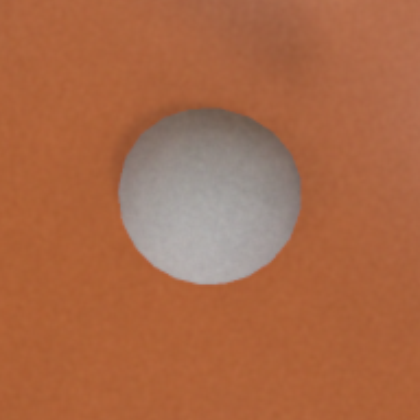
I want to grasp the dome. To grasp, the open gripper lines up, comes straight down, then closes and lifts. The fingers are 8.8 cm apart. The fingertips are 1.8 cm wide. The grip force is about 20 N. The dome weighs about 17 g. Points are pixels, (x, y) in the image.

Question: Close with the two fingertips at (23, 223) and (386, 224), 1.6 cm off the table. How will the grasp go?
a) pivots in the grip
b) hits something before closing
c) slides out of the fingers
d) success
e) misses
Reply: c
